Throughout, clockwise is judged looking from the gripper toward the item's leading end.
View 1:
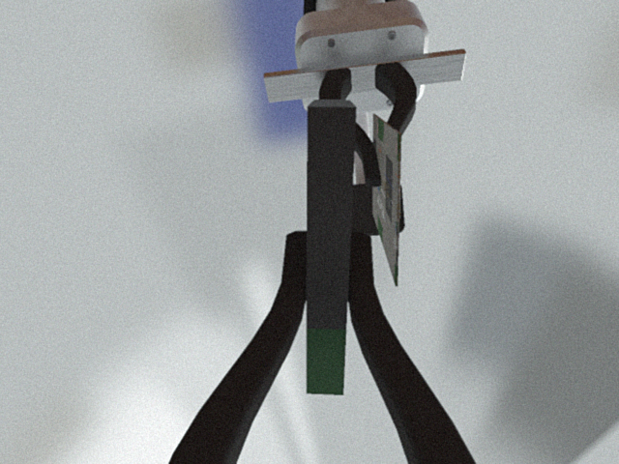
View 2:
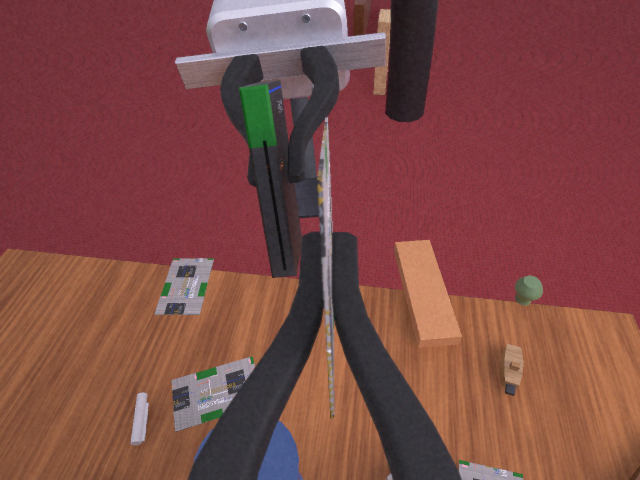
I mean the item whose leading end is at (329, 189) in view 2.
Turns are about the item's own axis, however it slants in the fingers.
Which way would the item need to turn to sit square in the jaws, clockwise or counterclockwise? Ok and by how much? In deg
Clockwise, 3°

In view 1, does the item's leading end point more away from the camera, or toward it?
Toward
